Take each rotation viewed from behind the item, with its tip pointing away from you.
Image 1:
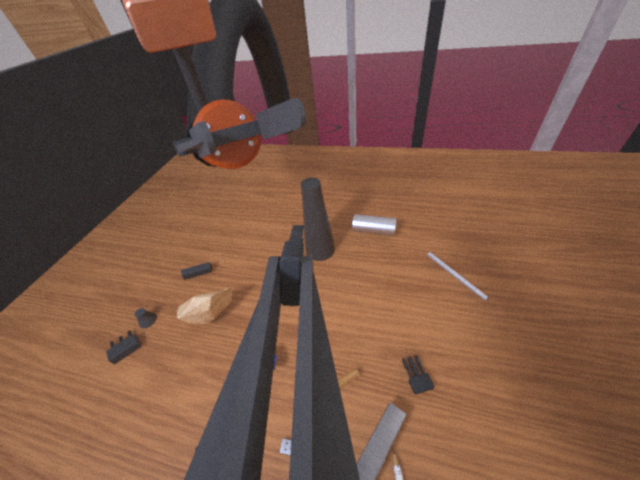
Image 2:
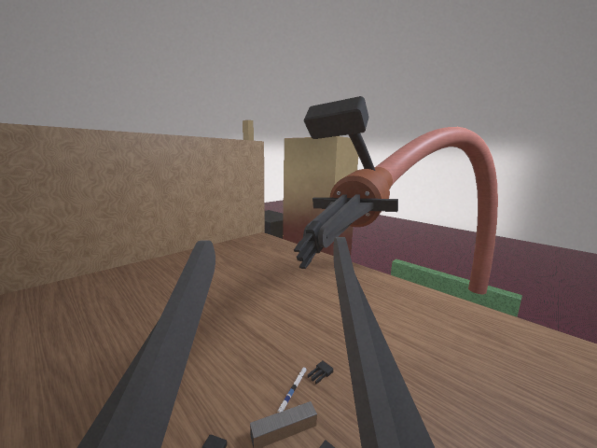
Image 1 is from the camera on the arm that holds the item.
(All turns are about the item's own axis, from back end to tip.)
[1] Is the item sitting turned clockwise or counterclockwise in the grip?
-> clockwise
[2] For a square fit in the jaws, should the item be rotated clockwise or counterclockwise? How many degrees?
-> counterclockwise, 4°
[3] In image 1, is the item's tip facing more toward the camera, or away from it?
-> away
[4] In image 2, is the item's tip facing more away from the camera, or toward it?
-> toward
